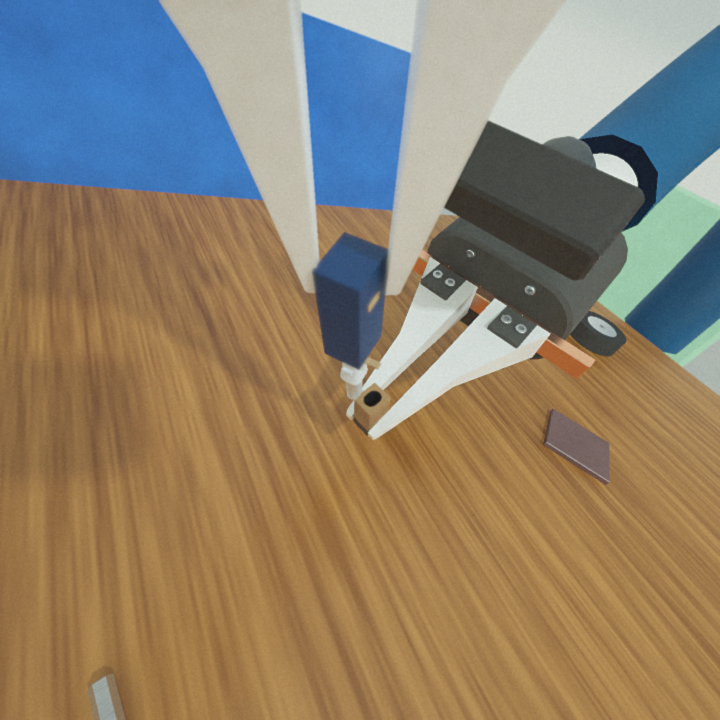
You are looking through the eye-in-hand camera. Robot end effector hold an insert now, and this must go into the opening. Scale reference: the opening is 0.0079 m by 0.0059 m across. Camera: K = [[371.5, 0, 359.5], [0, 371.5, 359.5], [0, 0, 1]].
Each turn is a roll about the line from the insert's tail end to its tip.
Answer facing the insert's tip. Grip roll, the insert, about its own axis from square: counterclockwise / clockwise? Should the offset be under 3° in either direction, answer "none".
Counterclockwise
